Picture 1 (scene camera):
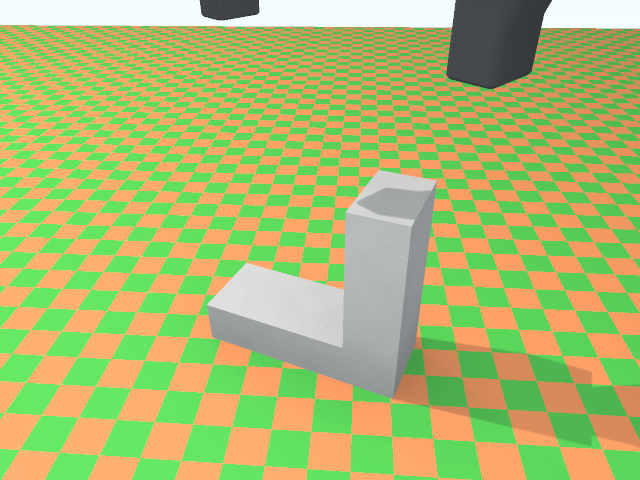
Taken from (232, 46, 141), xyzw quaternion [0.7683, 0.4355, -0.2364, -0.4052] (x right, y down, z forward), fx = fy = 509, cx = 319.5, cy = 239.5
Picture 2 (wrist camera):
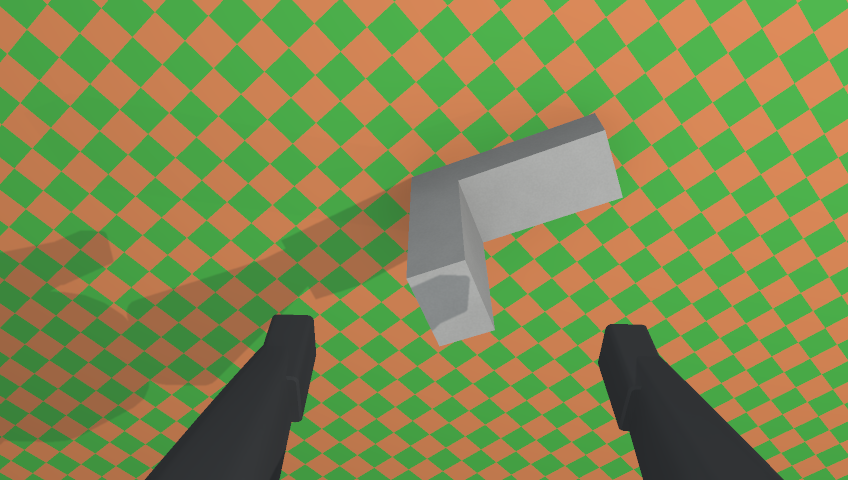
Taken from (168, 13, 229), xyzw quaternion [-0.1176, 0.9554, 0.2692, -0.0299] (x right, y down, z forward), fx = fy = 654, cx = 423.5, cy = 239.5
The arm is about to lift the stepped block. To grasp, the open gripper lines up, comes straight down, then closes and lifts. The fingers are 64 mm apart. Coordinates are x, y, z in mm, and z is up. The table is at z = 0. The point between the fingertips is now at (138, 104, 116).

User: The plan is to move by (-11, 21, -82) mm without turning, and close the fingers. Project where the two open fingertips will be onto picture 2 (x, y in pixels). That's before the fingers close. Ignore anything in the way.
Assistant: (372, 236) and (555, 242)

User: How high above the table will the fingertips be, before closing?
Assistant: 34 mm

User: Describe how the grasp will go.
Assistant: It's held firmly, and lifts cleanly.

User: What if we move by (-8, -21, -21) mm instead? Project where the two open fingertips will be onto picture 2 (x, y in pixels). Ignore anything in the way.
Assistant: (374, 219) and (645, 227)

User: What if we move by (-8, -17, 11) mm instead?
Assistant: (358, 316) and (681, 325)
